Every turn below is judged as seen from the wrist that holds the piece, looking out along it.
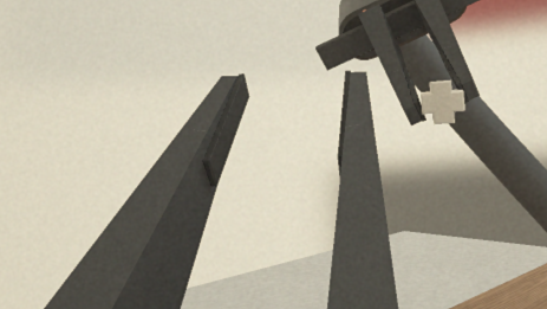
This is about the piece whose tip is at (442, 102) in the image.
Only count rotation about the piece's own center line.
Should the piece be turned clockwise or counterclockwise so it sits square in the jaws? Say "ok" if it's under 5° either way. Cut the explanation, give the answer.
Clockwise
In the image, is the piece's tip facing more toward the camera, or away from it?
Toward
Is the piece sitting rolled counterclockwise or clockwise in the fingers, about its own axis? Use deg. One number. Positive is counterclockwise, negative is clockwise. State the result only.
19
